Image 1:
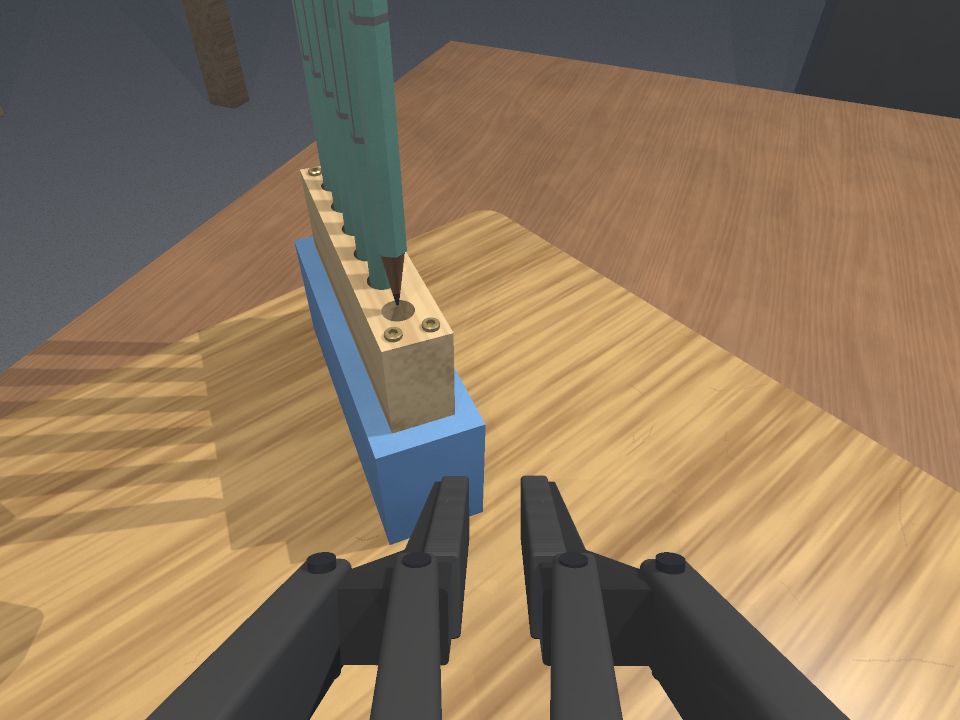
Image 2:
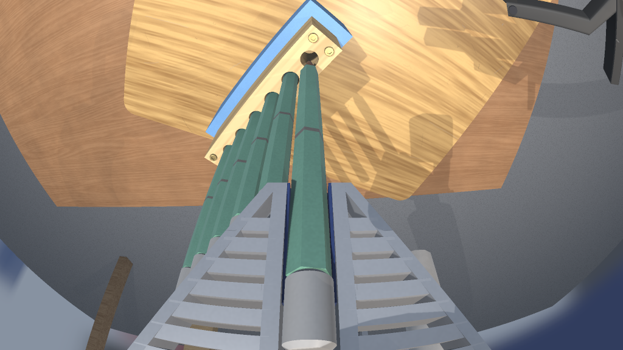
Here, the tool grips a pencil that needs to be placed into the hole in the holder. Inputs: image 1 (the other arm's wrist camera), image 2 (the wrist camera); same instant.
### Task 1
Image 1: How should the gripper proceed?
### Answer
It's lined up and straight, so guide it straight in.
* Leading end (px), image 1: [397, 304]
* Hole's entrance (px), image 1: [398, 310]
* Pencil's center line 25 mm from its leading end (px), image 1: [390, 238]
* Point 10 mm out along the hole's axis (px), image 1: [395, 285]
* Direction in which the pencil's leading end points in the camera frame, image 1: [-0.02, 0.72, 0.70]
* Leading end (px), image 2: [309, 60]
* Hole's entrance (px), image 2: [309, 59]
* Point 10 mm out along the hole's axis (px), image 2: [309, 64]
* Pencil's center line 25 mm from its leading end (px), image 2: [309, 74]
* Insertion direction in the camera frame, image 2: [0.00, -0.65, 0.76]
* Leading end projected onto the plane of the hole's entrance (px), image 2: [309, 59]
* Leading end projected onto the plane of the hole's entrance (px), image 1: [398, 310]
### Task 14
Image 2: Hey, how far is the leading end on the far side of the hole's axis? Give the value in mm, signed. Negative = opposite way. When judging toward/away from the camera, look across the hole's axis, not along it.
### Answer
0.1
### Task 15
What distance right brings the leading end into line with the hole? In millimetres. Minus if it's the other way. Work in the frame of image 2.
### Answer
0.1
